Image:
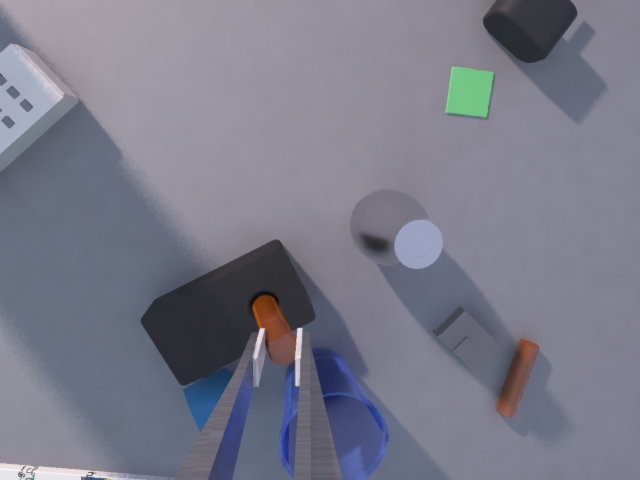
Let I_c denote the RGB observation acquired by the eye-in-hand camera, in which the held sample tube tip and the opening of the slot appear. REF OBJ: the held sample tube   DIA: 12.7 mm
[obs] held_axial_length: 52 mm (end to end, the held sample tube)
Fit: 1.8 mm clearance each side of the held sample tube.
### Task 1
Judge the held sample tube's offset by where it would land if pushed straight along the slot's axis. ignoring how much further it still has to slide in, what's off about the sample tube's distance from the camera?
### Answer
it's too close

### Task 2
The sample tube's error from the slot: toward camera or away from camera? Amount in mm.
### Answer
Toward camera, 5.1 mm.

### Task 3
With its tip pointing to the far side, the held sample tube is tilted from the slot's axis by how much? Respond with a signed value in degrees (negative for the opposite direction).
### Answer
-1

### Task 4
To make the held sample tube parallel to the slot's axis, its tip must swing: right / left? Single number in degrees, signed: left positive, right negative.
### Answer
-8
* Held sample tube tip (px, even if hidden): (264, 306)
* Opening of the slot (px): (265, 306)
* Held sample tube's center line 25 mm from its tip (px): (272, 324)
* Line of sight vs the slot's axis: 20°
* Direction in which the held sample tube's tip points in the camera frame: [-0.27, -0.20, 0.94]
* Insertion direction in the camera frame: [-0.13, -0.20, 0.97]
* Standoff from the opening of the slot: 0.0138 m
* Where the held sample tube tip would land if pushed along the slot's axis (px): (264, 297)
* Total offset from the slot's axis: 0.0051 m
